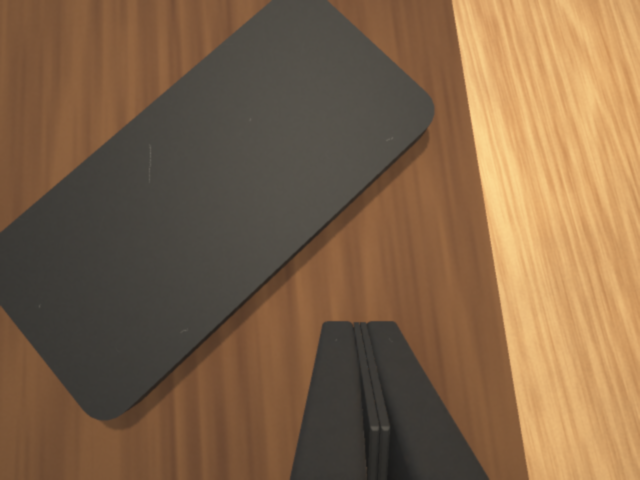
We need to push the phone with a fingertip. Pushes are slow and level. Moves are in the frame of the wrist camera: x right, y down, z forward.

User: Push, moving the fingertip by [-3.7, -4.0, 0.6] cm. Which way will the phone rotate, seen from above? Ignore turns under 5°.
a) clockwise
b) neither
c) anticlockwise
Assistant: b
